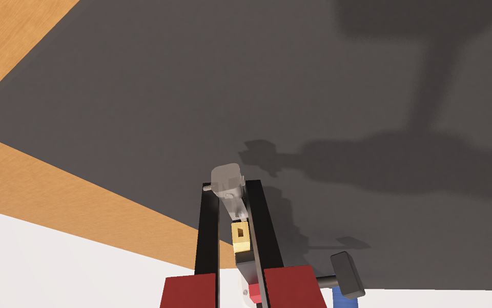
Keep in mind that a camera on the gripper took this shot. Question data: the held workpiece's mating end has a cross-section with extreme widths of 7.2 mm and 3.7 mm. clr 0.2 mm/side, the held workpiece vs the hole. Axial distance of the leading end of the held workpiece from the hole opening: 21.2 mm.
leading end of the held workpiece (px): [244, 217]
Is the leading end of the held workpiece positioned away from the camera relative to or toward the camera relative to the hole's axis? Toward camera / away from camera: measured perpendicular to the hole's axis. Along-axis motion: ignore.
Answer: away
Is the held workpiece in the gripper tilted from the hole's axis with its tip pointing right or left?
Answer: right
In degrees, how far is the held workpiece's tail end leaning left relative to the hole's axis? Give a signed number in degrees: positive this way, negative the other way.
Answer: 12
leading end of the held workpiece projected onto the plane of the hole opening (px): [244, 230]
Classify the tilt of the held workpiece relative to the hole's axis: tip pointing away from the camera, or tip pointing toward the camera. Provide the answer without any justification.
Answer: toward
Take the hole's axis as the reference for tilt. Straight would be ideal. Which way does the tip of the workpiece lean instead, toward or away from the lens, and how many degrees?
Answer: Toward the lens, 4°
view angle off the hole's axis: 25°
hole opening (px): [240, 232]
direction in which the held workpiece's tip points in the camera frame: [0.23, 0.68, 0.70]
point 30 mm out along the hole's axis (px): [238, 213]
